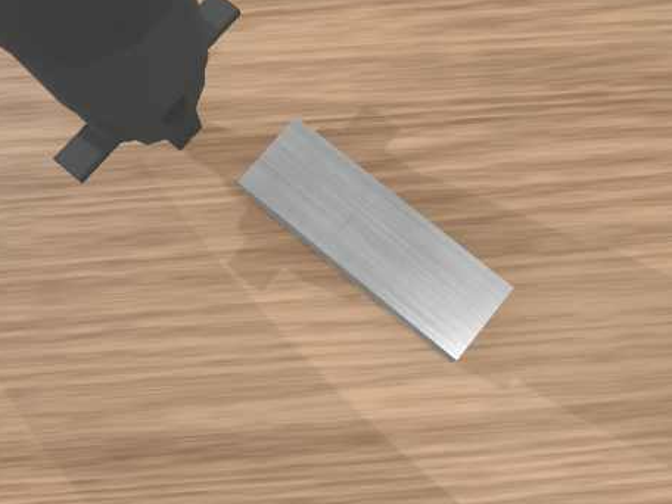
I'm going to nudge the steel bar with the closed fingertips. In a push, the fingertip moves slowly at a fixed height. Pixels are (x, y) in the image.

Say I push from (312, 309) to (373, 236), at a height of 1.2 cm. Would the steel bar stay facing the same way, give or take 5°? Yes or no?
Yes
